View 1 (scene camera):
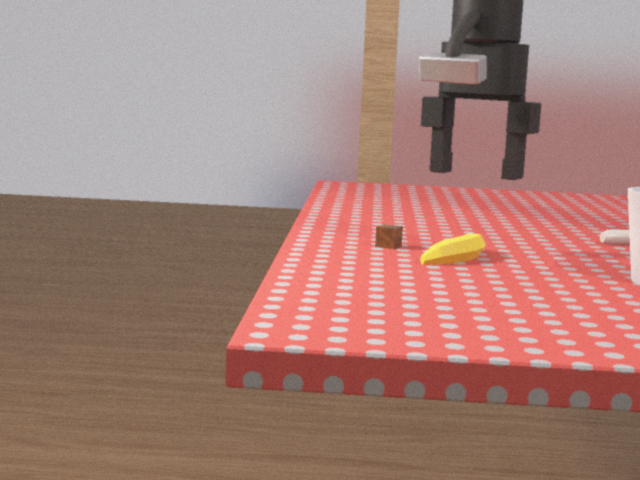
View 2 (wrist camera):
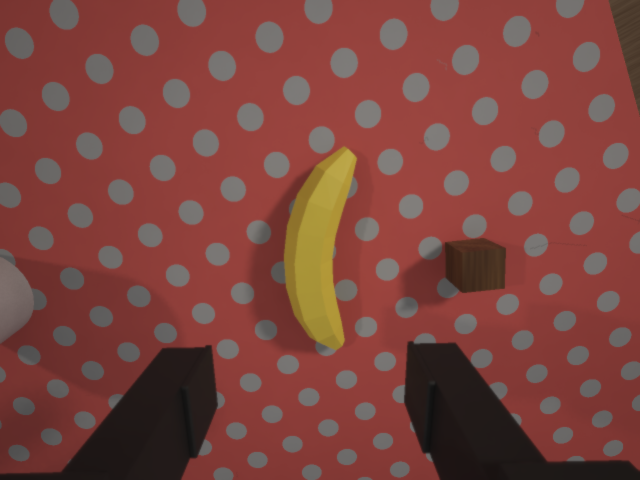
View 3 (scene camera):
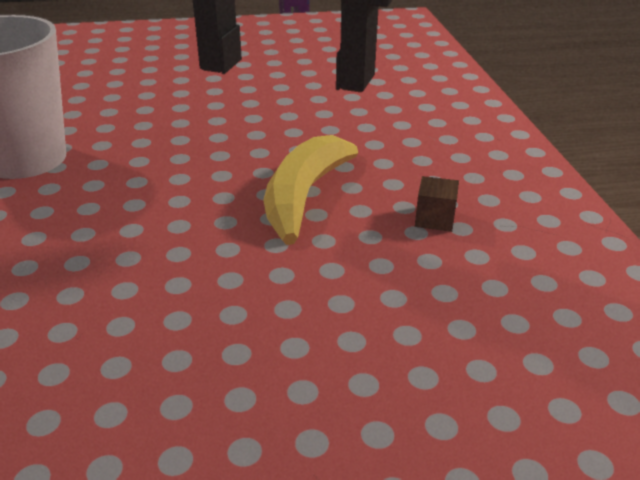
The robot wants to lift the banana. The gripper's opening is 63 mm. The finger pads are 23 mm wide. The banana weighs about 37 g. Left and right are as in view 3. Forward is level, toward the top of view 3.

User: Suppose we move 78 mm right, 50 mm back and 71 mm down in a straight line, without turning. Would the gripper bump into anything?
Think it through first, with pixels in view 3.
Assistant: Path of the gripper's tip: [286, 74] to [428, 234]
Height above the table: 84 mm to 13 mm
Nothing is in the way.
Answer: No
